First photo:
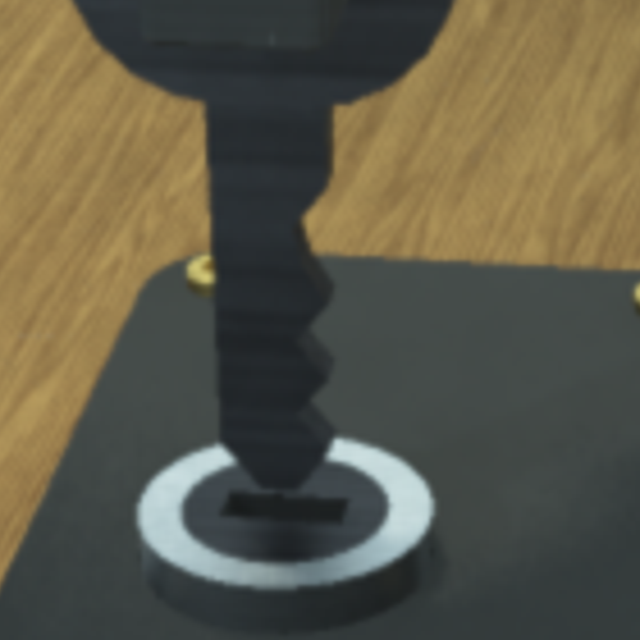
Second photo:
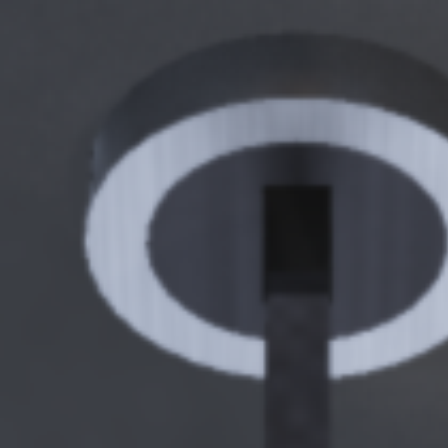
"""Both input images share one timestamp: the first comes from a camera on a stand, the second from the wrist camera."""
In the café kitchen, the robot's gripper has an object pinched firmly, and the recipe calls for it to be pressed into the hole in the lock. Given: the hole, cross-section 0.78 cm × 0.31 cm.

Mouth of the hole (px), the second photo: x=297, y=244
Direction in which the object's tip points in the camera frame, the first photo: [0.05, 0.88, 0.48]
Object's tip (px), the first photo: x=283, y=480
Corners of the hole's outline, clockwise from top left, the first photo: x=229, y=491, x=349, y=500, x=341, y=525, x=219, y=516
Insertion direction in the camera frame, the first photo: [0.05, 0.88, 0.48]
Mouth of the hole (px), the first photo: x=284, y=508
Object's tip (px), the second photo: x=297, y=287
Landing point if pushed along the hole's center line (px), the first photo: x=284, y=508
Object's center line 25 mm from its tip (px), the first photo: x=269, y=118
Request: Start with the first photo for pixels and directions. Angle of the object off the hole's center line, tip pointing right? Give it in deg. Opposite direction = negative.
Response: 0
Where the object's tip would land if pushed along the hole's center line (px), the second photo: x=297, y=244
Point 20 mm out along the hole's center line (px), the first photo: x=273, y=225
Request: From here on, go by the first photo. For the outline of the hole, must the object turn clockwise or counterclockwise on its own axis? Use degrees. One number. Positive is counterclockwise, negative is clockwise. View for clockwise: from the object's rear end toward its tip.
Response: 0
